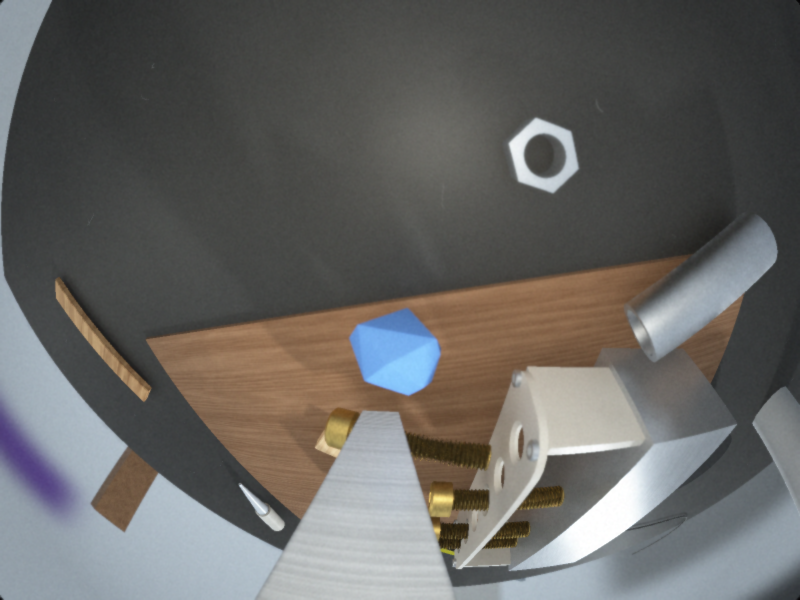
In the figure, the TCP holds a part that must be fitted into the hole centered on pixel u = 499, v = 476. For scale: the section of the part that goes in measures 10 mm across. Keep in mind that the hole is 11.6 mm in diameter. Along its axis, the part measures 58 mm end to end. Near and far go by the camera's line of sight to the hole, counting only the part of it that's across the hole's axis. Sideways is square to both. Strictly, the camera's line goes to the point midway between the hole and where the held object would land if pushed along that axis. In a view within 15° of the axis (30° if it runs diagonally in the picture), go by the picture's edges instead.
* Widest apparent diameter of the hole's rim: 30 px
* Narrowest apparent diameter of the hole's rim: 8 px
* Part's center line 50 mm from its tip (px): [351, 431]
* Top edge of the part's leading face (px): [490, 444]
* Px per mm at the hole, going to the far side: 0.7
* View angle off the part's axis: 81 degrees
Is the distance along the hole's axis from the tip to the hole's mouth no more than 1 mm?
No
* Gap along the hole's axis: 5 mm
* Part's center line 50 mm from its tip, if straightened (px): [346, 446]
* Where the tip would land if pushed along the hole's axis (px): [503, 457]
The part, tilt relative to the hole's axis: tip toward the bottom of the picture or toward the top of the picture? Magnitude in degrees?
Down, 7 degrees
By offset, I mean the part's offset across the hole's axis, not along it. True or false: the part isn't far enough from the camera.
True
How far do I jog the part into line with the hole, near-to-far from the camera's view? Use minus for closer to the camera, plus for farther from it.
+5 mm
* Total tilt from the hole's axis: 7 degrees
